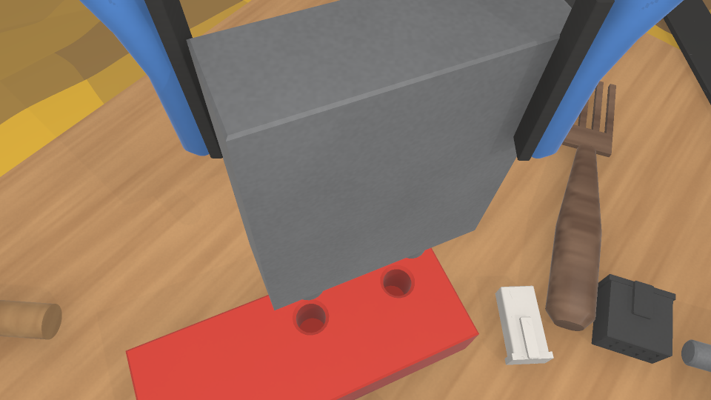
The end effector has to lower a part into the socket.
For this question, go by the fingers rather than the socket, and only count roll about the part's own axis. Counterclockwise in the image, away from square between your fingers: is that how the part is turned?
Yes
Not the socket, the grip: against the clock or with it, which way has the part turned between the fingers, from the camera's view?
against
